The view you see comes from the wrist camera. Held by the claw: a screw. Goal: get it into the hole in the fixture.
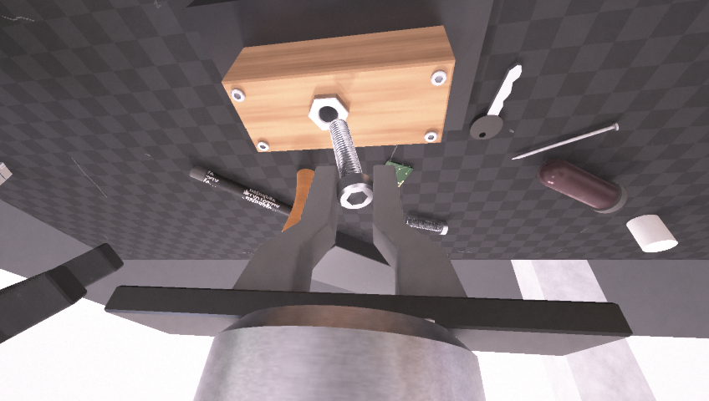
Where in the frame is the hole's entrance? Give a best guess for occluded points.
[328, 115]
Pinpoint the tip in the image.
[338, 126]
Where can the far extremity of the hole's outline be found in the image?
[327, 123]
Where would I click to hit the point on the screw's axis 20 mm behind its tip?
[346, 158]
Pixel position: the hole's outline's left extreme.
[318, 113]
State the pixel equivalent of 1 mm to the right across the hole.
2.3
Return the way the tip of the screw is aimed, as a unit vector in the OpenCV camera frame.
[-0.18, -0.76, 0.63]
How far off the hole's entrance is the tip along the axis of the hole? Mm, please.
8.2 mm
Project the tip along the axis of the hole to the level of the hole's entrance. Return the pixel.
[340, 114]
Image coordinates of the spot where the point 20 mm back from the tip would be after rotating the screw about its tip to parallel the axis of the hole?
[333, 160]
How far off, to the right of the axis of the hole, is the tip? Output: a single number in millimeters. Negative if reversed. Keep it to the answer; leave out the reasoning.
4.9
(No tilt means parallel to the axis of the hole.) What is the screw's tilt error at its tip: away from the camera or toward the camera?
The tip is off by 5° away from the camera.
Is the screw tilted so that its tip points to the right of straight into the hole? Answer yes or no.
no
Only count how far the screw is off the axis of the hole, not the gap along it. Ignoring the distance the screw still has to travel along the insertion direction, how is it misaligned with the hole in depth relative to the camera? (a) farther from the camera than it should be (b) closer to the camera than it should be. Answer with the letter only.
b
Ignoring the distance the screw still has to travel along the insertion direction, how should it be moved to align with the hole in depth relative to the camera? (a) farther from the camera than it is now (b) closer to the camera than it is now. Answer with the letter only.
a
